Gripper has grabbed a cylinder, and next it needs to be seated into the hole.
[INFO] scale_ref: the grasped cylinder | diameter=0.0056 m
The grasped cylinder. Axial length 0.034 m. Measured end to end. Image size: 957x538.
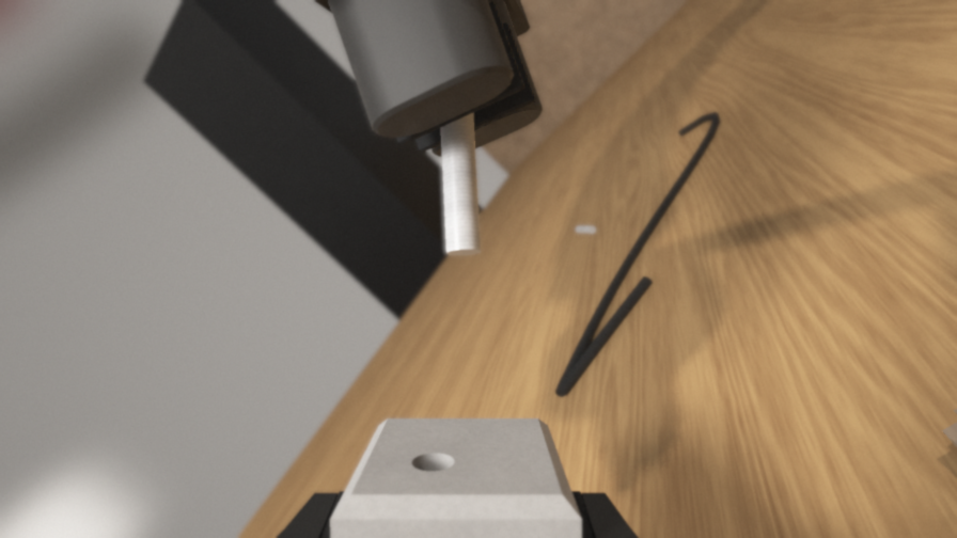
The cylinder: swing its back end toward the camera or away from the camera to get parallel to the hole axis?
Toward

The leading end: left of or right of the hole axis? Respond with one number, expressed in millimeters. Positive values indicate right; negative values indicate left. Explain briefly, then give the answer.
Leading end at (463, 252), hole at (433, 461)
Gap along the axis ≈ 28.9 mm
Pushed straight in, it lands at (464, 428)
Its miss has a component of 31.0 px right
Scale that way ≈ 6.58 px/mm
Offset = 31.0 / 6.58 = 4.7 mm
Answer: 4.7

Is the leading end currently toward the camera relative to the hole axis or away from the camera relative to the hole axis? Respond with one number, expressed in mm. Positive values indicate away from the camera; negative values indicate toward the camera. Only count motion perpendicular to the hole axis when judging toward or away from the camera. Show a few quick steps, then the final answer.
Leading end at (463, 252), hole at (433, 461)
Gap along the axis ≈ 28.9 mm
Pushed straight in, it lands at (464, 428)
Its miss has a component of 32.6 px away from the camera
Scale that way ≈ 2.59 px/mm
Offset = 32.6 / 2.59 = 12.6 mm
Answer: 12.6

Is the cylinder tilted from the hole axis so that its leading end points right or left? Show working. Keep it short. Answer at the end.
Leading end at (463, 252)
20 mm back along its center line: (457, 134)
If it were straight, that would be at (463, 125)
The difference has a component of 5.3 px left
At about 6.18 px/mm, that's 5.3 / 6.18 = 0.9 mm
Its back end leans asin(0.9 / 20) = 3° that way, so its leading end points right
Answer: Right

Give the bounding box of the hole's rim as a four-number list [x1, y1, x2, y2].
[411, 453, 454, 471]

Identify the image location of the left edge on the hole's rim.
(411, 462)

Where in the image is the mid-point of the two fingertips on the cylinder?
(468, 122)

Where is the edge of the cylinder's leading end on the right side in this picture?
(481, 251)

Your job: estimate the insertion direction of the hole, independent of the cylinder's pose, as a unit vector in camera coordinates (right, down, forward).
[0.00, 1.00, 0.07]

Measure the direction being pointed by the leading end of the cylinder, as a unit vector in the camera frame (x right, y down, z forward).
[0.05, 0.99, -0.15]
